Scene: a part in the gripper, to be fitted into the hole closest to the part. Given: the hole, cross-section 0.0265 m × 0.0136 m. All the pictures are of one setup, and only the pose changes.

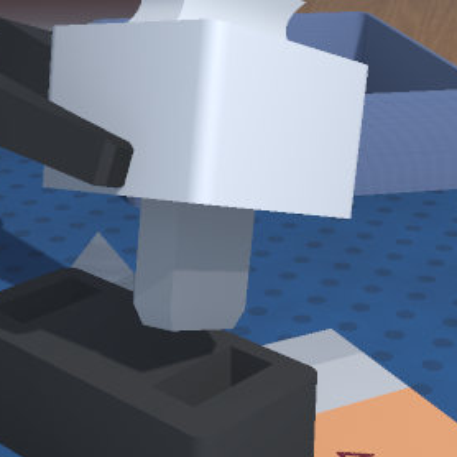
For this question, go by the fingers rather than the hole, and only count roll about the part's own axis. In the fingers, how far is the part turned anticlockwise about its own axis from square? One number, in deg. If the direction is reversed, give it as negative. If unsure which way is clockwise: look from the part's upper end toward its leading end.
-5
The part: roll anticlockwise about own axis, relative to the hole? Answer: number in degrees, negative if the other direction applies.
+1
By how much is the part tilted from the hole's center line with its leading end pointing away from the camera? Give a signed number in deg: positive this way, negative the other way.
-20
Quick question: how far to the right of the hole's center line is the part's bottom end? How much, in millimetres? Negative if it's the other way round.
-5.3
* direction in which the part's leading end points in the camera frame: [-0.10, 0.98, 0.18]

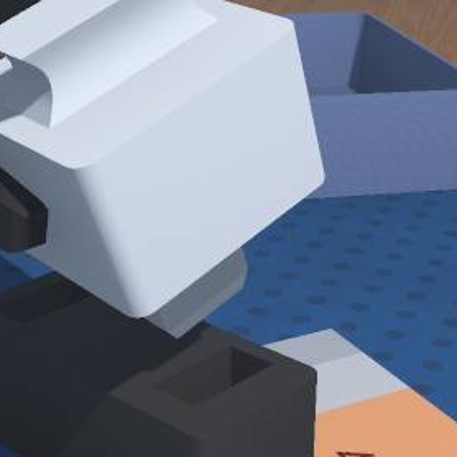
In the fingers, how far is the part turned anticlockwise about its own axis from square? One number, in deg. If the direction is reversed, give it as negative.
-7
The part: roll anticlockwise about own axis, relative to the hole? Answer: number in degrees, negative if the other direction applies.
-7
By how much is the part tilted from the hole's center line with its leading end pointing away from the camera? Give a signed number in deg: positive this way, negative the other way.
+15
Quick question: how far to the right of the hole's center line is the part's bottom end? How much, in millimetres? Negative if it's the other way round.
-3.3
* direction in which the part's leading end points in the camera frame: [0.21, 0.68, 0.70]

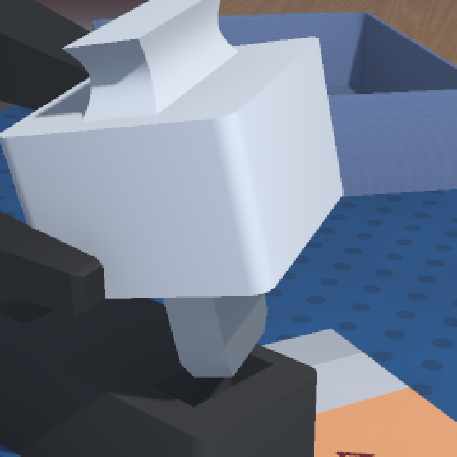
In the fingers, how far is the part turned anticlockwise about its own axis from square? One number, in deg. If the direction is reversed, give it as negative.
+16
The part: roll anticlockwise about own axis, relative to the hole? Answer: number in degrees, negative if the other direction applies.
+21
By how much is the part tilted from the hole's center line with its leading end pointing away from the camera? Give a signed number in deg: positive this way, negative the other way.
-1
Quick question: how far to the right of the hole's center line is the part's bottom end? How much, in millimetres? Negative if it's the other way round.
+3.7
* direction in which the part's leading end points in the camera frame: [0.19, 0.84, 0.50]

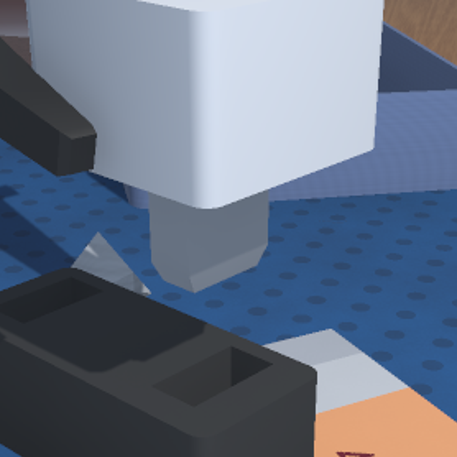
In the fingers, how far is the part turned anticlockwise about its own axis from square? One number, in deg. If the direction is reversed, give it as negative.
+8
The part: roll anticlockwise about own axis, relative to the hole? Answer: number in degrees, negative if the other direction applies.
0
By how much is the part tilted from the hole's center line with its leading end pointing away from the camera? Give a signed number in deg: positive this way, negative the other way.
0
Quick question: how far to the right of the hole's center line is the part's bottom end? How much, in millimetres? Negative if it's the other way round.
-0.2
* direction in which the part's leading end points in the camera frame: [-0.01, 0.86, 0.52]

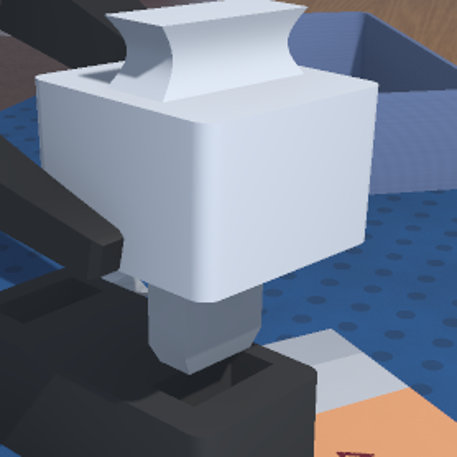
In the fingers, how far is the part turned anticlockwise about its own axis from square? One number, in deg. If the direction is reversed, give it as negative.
0
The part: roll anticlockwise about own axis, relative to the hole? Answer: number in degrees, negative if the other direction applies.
0
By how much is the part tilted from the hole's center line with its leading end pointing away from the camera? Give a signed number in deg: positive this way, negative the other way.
-2
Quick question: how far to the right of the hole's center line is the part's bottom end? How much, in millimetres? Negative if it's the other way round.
-1.7
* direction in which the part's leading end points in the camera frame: [-0.04, 0.87, 0.48]

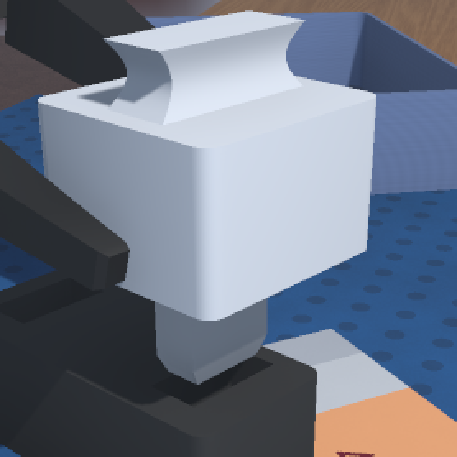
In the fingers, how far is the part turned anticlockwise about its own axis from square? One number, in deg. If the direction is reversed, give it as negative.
0
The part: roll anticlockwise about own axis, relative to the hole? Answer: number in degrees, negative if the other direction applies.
0
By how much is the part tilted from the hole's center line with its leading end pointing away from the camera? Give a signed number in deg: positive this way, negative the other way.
0
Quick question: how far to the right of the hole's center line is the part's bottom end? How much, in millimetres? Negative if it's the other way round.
0.0
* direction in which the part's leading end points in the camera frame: [-0.01, 0.86, 0.51]

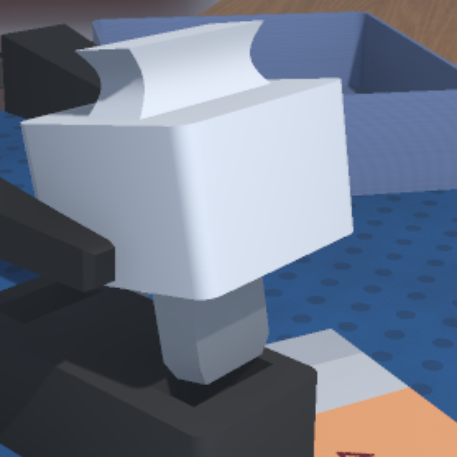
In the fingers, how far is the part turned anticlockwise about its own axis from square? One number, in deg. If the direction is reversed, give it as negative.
+3
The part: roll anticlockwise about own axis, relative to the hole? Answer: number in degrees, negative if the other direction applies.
+3
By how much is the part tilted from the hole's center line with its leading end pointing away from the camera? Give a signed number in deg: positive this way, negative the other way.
-7
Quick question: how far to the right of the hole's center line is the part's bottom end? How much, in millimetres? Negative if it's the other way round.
+1.6
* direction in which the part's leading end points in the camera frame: [0.11, 0.91, 0.40]

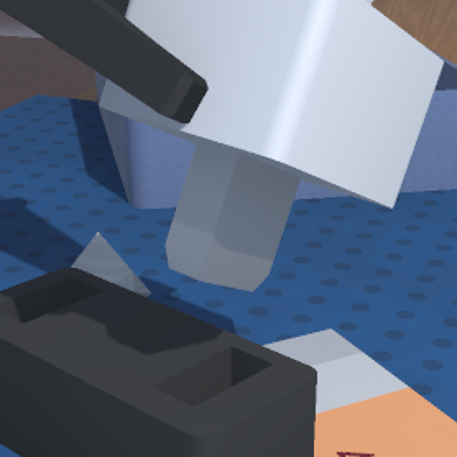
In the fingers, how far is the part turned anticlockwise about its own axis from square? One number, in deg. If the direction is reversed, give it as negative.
-3
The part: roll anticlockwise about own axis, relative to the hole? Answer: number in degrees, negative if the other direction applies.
+3
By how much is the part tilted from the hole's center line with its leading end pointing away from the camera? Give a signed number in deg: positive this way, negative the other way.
-19
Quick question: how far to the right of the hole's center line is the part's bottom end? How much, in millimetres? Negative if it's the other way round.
0.0
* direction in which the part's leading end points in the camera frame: [-0.32, 0.93, 0.18]
